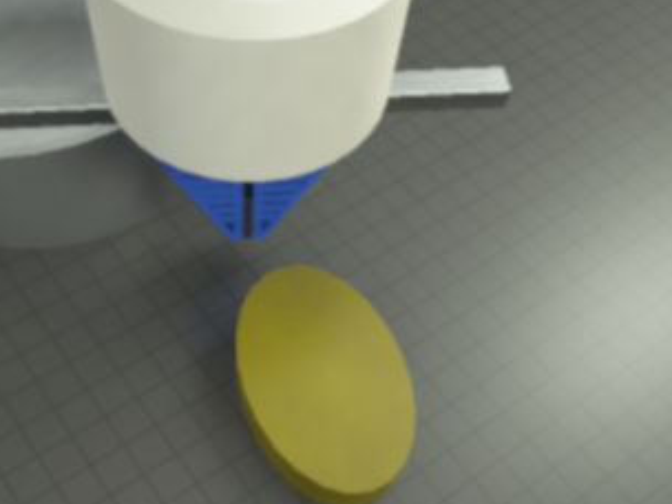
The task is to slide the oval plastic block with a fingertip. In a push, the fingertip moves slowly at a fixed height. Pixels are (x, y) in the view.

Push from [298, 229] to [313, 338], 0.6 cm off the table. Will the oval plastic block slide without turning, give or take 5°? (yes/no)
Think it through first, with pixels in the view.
In the view, it goes mostly down.
The center of mass is at [321, 381].
The push's line passes through the center of mass.
Pushing down, through the center of mass, slides it with almost no turn.
Answer: yes
